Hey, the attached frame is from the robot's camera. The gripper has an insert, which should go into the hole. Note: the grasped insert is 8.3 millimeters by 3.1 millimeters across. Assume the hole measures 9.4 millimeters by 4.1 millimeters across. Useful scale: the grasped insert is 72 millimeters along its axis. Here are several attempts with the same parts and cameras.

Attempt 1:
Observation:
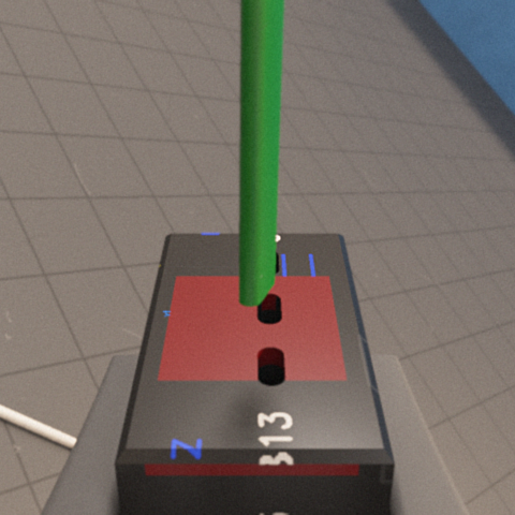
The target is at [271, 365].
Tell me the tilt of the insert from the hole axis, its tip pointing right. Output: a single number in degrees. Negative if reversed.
-1
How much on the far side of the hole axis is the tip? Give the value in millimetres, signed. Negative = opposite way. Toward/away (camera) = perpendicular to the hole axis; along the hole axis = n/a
-0.8
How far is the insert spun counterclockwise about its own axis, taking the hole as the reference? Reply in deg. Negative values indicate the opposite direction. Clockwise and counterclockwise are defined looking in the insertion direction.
-22
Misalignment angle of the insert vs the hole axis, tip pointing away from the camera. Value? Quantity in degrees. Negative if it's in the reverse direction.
0
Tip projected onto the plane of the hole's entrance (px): [256, 368]

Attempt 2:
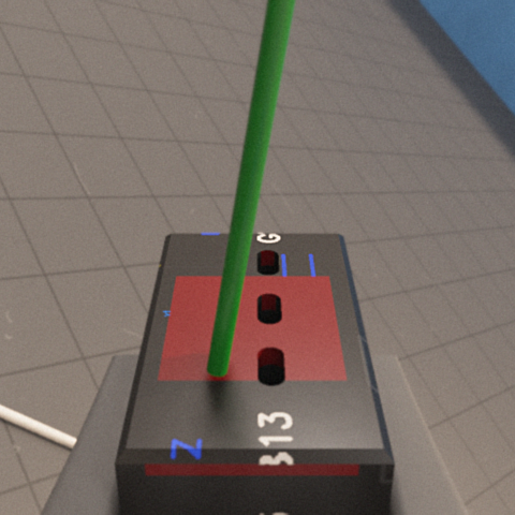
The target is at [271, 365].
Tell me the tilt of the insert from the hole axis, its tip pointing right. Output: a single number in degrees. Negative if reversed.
-9
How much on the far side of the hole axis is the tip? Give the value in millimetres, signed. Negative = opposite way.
0.0
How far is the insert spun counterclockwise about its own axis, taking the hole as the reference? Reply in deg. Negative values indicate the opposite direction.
-3
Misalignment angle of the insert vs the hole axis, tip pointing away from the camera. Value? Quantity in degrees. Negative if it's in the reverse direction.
0
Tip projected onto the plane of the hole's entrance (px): [218, 366]

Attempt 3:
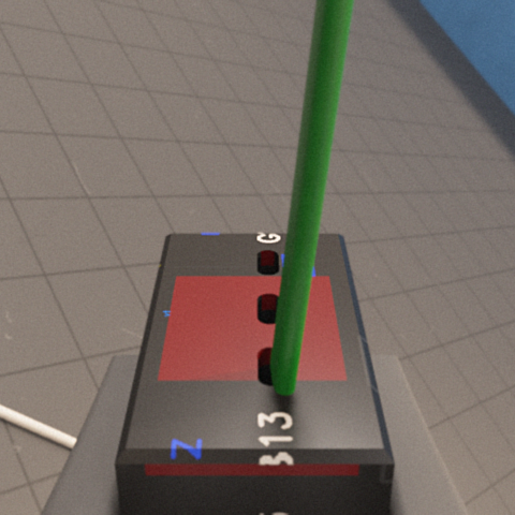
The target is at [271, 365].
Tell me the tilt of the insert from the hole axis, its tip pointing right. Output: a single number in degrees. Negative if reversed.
-5
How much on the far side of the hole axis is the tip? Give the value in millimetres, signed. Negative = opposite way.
-4.0
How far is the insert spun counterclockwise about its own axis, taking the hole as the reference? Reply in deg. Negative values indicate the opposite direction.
4
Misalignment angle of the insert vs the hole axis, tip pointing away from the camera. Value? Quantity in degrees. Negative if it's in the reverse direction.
0
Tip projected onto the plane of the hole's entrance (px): [282, 383]

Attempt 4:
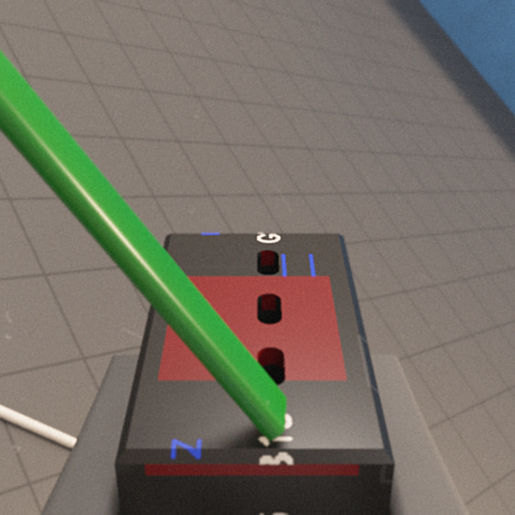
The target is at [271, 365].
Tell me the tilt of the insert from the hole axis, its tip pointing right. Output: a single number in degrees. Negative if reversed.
35
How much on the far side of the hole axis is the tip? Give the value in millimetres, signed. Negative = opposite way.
-13.5
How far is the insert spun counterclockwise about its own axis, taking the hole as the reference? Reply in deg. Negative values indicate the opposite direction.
-3
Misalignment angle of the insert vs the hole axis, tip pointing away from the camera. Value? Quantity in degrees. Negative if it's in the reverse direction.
-2
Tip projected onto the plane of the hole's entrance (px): [276, 429]

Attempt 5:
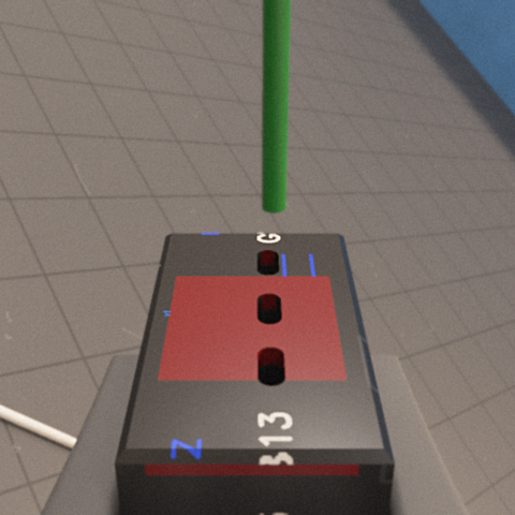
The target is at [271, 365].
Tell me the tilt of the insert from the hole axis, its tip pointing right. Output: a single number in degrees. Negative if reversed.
0
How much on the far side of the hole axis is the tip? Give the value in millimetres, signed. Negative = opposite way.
0.0
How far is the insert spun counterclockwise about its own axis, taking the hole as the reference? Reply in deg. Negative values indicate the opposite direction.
0
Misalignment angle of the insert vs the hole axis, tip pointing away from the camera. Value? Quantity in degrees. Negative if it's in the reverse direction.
0
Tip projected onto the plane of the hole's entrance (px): [271, 365]
